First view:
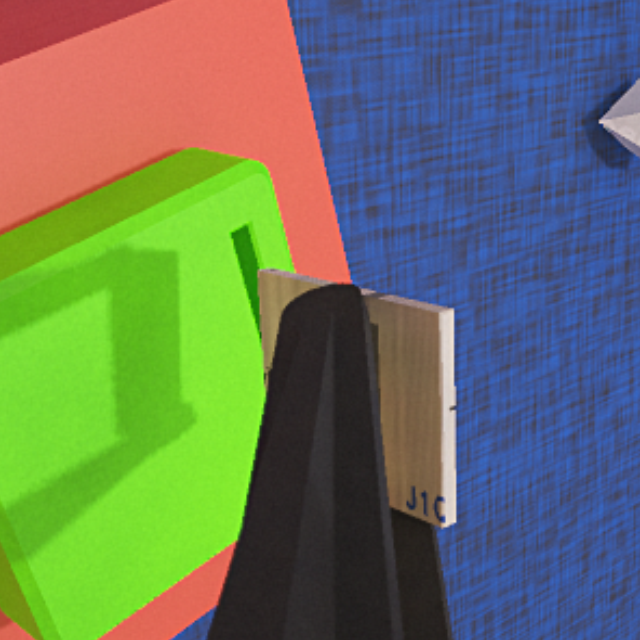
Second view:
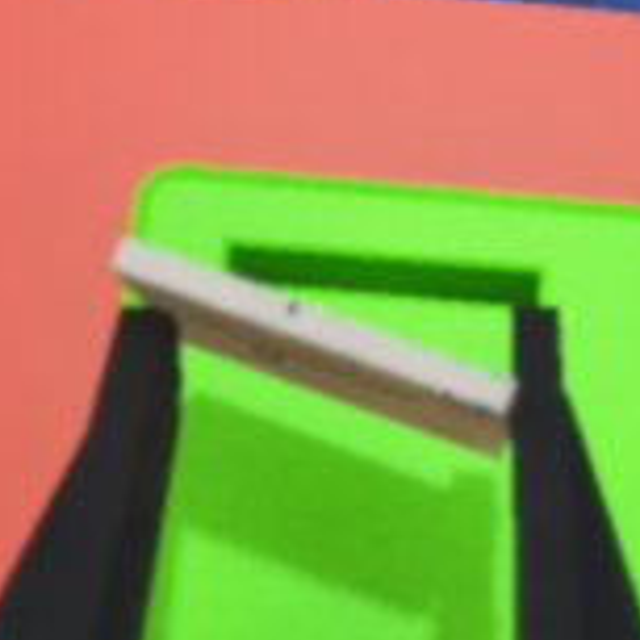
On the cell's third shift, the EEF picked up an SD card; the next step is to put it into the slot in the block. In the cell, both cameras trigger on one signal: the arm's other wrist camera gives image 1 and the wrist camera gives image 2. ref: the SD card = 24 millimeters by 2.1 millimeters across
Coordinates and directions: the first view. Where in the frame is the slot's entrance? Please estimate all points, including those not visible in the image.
(263, 309)
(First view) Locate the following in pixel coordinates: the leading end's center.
(268, 362)
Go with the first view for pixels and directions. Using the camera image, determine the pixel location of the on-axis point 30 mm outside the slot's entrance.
(413, 362)
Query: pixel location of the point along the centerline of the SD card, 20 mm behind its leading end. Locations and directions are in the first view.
(374, 397)
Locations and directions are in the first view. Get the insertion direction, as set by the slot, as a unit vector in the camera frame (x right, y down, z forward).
[-0.69, -0.24, 0.68]
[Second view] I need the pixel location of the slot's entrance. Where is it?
(384, 275)
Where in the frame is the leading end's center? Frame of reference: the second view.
(347, 390)
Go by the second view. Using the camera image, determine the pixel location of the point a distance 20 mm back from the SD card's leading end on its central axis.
(327, 352)
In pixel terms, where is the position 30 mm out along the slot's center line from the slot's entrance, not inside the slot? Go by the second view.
(392, 198)
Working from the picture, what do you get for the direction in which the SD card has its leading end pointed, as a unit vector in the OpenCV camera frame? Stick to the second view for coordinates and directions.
[0.00, 0.11, 0.99]
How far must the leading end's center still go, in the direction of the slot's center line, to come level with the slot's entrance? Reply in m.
0.016 m
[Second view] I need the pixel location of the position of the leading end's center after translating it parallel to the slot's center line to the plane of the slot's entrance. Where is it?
(347, 413)
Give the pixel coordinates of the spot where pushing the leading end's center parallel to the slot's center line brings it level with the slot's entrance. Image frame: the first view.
(197, 334)
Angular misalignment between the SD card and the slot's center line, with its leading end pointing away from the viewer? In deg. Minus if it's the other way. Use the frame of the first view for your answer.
3
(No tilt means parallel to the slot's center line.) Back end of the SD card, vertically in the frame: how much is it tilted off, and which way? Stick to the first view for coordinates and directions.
3°, up
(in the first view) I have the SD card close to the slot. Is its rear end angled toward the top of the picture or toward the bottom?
Top
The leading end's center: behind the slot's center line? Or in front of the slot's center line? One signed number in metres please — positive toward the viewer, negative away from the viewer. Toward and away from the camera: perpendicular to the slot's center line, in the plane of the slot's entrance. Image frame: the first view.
0.009
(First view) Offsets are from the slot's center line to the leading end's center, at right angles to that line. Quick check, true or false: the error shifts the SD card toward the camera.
True
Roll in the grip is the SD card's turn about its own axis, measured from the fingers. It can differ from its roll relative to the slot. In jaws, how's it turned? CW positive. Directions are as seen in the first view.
+21°
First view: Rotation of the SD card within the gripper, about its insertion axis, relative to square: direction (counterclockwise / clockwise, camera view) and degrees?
clockwise, 21°
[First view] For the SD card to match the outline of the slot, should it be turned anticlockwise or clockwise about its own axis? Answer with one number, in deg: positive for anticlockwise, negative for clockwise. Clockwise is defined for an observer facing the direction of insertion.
16
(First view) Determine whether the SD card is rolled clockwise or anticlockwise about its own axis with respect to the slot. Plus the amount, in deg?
16° clockwise
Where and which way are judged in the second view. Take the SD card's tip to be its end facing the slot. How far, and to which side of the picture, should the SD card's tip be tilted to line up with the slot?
4° to the left
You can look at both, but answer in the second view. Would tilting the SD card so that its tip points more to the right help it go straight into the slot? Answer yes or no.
no
